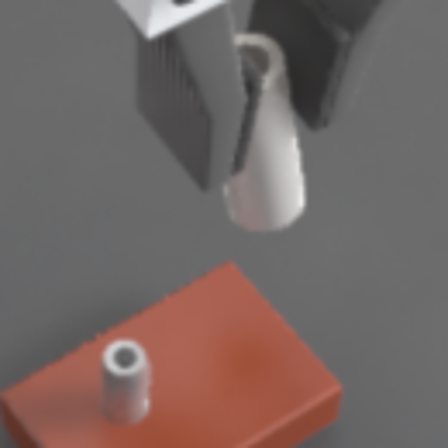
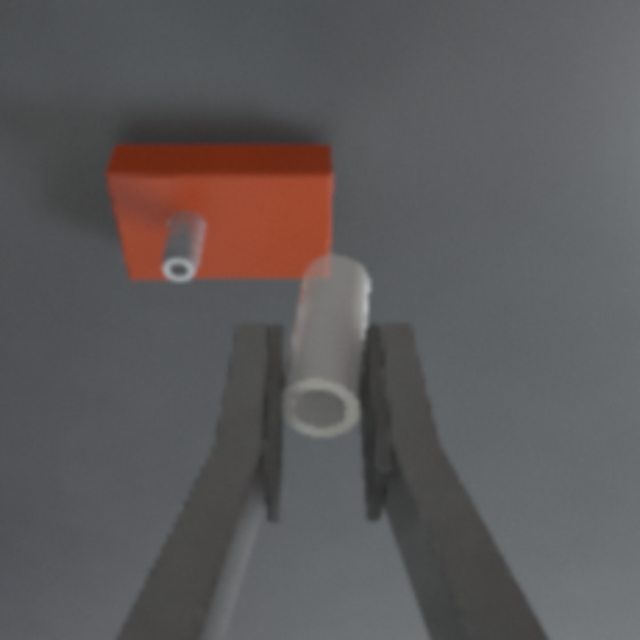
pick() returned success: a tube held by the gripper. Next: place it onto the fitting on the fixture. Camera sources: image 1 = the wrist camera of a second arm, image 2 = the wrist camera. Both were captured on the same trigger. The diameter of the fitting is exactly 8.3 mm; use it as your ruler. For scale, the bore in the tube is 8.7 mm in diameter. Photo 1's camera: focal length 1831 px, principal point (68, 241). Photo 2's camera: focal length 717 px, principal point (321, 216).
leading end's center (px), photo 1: (265, 202)
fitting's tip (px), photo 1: (124, 357)
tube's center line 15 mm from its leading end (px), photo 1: (255, 143)
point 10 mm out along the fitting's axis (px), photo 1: (125, 323)
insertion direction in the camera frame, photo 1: [0.01, 0.58, 0.81]
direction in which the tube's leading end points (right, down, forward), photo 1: [0.19, 0.61, 0.77]
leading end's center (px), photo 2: (336, 280)
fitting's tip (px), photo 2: (178, 270)
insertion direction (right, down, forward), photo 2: [-0.02, -0.64, 0.77]
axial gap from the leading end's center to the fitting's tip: 10.0 mm
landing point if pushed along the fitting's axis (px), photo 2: (334, 246)
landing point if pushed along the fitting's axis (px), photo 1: (261, 238)
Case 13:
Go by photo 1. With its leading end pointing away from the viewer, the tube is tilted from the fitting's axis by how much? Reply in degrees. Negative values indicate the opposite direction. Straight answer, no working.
-2
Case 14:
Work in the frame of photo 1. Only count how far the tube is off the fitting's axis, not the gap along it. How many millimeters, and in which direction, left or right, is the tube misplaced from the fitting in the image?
20.9 mm, right
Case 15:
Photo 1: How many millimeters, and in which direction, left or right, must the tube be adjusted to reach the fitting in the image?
20.9 mm, left
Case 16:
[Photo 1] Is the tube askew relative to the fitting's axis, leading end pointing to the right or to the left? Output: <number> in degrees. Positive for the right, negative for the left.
10
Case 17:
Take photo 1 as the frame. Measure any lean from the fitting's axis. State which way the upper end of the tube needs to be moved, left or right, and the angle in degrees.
Right, 10 degrees
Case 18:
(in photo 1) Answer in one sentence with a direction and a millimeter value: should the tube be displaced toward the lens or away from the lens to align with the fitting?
It should be displaced 25.8 mm toward the lens.
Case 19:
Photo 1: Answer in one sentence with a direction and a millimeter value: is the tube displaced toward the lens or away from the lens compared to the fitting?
It is displaced 25.8 mm away from the lens.
